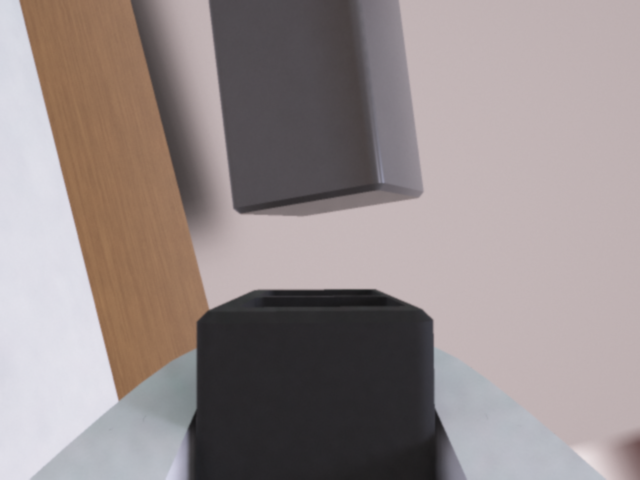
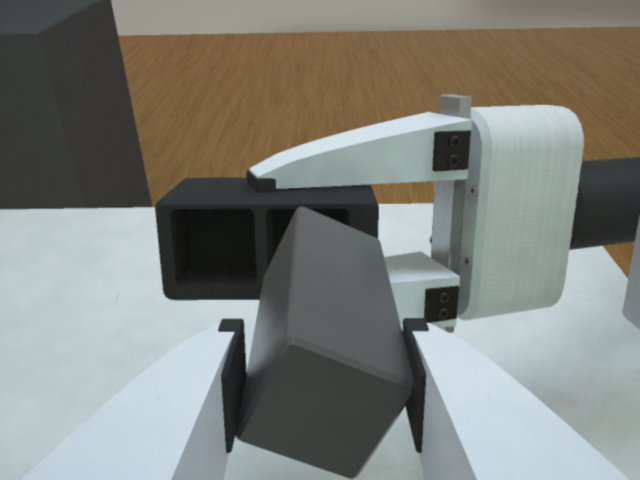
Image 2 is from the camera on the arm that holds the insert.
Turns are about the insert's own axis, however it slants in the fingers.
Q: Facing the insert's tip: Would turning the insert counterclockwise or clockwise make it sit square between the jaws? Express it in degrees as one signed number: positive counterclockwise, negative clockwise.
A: -25
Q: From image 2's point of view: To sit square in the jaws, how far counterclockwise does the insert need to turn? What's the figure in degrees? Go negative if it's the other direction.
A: 25
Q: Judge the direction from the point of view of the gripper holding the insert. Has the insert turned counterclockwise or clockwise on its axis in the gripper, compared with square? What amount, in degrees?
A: 25 deg clockwise
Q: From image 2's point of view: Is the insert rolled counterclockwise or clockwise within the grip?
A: clockwise
